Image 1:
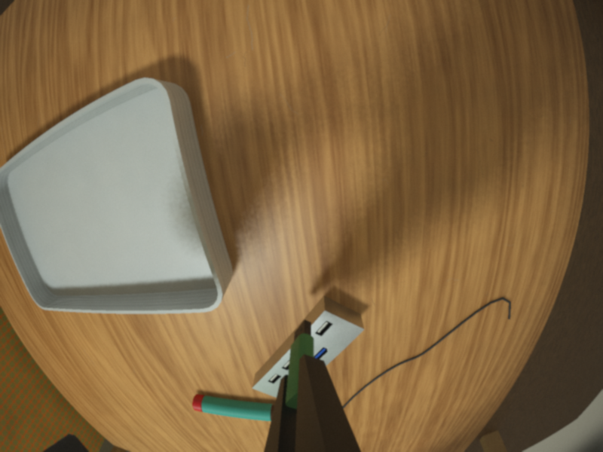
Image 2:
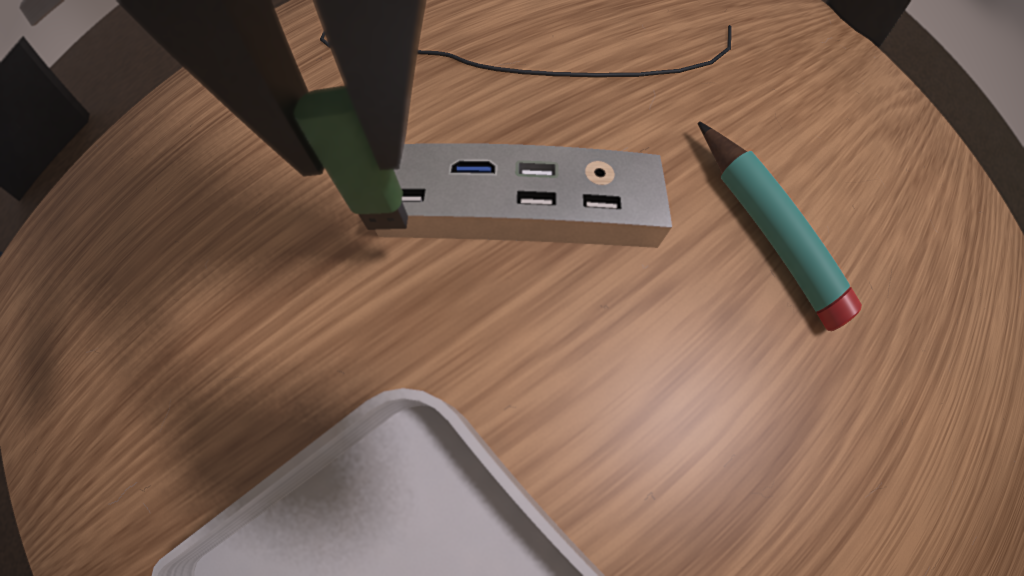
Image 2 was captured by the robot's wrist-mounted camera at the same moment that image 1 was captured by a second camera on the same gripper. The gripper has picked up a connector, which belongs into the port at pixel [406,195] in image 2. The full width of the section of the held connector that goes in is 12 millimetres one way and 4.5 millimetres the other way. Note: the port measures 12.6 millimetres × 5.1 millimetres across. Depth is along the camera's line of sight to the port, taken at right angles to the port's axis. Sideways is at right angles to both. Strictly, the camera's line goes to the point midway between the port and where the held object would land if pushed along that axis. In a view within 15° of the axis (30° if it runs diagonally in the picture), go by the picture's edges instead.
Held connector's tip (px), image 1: (302, 327)
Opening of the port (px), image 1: (323, 328)
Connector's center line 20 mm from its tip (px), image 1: (301, 353)
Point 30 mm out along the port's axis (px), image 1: (325, 366)
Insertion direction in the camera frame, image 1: [0.03, -0.36, 0.93]
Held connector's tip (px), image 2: (387, 222)
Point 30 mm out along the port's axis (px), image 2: (382, 134)
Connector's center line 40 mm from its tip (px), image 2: (341, 130)
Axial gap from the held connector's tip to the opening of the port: 0.0087 m
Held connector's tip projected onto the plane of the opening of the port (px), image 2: (395, 236)
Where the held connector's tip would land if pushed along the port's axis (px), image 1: (303, 317)
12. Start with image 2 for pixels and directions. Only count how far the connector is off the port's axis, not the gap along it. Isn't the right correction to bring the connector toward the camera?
No
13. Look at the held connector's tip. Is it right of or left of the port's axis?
Left
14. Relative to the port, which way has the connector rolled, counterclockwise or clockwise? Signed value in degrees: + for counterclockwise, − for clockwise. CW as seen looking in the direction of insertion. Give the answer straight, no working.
3
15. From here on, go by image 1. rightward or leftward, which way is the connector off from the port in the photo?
leftward
